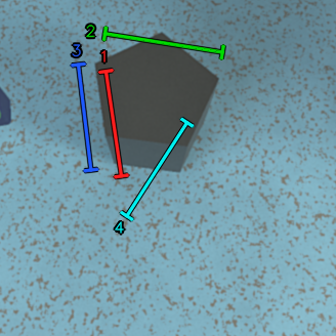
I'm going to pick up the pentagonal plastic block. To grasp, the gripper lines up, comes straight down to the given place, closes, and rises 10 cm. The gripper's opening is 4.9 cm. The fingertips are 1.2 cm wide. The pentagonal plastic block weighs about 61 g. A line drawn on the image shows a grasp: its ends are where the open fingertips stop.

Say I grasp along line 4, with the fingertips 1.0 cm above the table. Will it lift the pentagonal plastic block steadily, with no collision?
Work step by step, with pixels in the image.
Open fingertips: (126, 216) and (187, 122)
Way in: a finger hits the pentagonal plastic block at (179, 84).
Answer: No
